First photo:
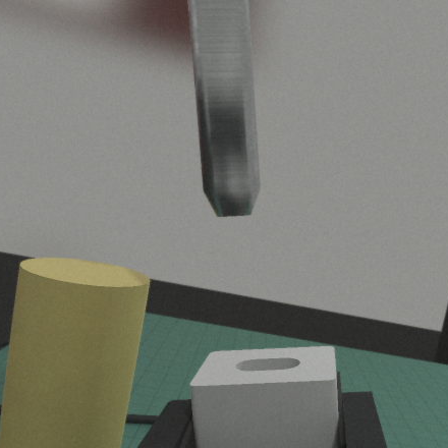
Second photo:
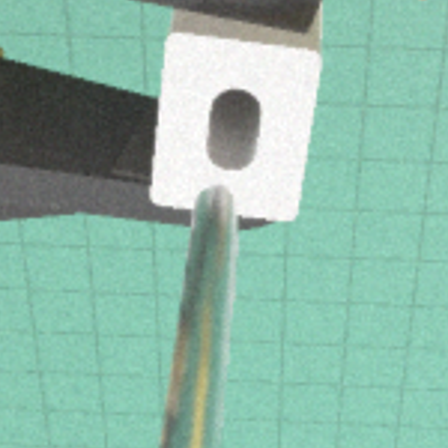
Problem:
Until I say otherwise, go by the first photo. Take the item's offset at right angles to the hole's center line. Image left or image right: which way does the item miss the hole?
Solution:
Image left

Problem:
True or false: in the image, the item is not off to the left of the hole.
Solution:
False
